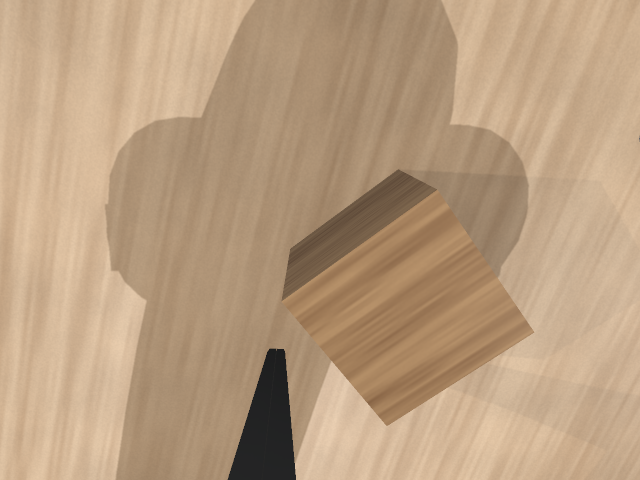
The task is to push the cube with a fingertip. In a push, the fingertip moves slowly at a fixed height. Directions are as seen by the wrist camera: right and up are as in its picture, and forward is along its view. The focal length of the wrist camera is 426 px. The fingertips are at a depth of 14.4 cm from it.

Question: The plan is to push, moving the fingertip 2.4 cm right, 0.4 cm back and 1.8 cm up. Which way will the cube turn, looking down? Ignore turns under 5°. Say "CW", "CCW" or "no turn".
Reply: no turn
